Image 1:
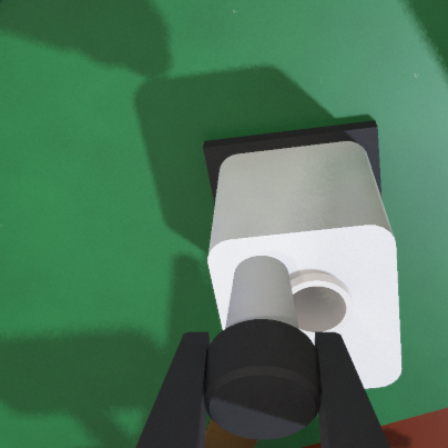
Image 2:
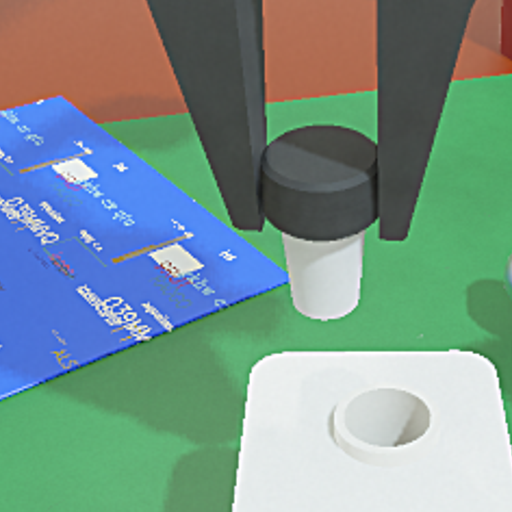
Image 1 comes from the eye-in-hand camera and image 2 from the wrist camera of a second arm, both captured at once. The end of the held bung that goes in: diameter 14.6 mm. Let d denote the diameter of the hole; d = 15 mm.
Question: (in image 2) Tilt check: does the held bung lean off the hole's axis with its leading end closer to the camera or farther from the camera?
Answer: Farther

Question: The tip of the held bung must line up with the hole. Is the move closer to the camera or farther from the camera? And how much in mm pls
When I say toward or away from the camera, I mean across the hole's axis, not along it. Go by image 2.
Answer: 20.8 mm closer

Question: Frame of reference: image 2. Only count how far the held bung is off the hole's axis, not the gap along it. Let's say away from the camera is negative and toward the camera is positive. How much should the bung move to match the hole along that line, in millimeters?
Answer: +20.8 mm
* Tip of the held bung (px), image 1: [261, 275]
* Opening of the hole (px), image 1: [316, 309]
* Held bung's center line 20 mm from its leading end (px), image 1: [262, 353]
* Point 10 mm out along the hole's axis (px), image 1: [319, 340]
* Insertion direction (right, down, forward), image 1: [0.03, -0.44, 0.90]
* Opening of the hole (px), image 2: [387, 416]
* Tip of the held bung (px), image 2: [325, 297]
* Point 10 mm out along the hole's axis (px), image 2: [388, 370]
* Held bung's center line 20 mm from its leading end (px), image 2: [323, 208]
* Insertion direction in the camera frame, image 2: [-0.01, 0.88, 0.48]
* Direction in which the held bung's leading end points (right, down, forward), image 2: [-0.01, 0.83, 0.56]
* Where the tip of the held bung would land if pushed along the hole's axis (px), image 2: [326, 343]
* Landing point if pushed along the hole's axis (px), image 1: [261, 246]

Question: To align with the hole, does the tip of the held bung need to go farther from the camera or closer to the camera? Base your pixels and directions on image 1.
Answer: Farther
